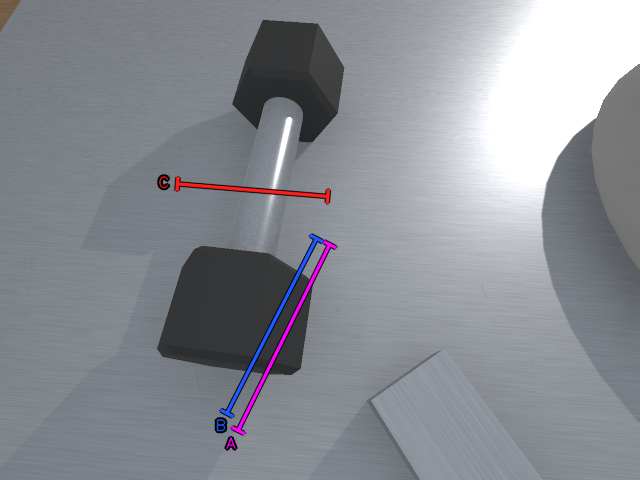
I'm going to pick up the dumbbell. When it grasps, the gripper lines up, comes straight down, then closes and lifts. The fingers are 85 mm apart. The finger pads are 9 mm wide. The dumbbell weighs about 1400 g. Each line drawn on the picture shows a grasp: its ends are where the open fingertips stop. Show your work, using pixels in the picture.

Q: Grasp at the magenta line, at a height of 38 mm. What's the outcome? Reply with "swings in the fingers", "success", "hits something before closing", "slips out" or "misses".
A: Open fingertips: [238, 430] and [329, 244]
Way in: clear.
The fingers overlap it by 18 mm from their tips.
They meet a corner or a slope.
That's too steep for friction to hold.
Answer: slips out
